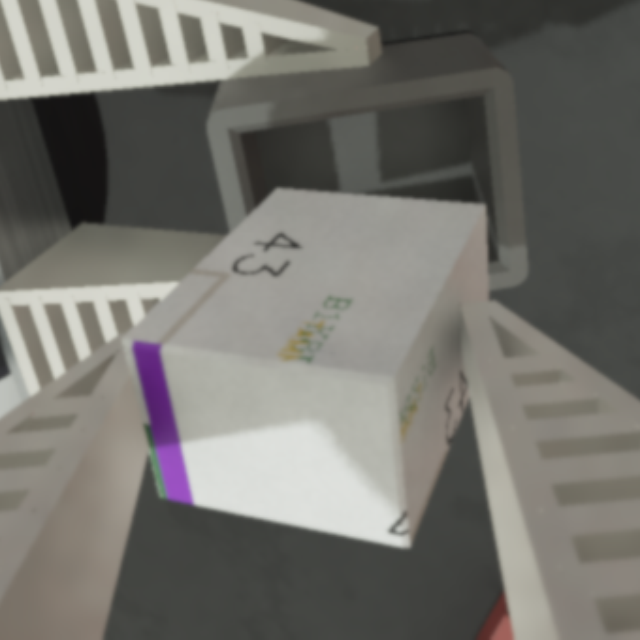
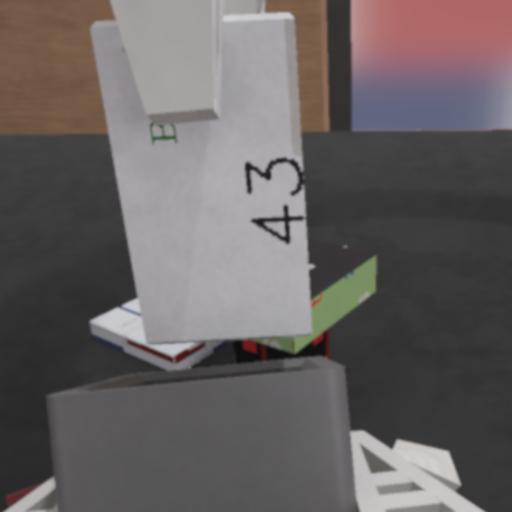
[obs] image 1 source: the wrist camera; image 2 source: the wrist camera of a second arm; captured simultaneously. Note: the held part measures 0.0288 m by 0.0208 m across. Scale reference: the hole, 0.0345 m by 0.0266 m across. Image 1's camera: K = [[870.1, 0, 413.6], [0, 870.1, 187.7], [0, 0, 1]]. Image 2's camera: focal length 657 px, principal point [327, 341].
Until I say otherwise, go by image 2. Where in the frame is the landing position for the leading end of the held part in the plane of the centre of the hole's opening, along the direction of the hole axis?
[244, 368]
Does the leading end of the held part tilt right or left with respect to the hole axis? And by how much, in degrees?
1 degree right
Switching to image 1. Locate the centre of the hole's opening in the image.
[376, 203]
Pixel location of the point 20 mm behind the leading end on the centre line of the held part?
[328, 349]
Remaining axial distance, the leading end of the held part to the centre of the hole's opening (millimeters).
10.1 mm
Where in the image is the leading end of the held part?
[385, 263]
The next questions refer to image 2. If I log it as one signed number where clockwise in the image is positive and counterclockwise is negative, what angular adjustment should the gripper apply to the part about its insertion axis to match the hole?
-3°
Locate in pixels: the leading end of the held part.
[238, 300]
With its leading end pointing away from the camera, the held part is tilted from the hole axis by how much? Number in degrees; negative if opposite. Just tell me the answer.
24
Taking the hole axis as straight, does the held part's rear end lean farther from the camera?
No
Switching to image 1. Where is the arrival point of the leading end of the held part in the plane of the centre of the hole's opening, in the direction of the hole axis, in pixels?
[379, 232]
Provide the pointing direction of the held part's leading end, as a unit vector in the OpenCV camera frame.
[0.30, -0.42, 0.86]
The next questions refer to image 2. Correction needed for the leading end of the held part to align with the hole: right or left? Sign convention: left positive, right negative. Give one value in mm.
4.6
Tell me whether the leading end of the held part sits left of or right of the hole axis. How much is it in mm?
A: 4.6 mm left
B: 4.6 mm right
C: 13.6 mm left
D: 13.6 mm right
B
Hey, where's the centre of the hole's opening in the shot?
[213, 371]
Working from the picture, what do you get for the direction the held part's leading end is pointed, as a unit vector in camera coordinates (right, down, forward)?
[0.04, 0.90, 0.43]
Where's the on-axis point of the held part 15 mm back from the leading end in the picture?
[227, 197]
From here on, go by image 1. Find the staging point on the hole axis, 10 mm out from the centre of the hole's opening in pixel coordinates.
[382, 233]
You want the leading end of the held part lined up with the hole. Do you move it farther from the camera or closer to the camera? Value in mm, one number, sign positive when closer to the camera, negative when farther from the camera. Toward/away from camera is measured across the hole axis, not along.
4.6
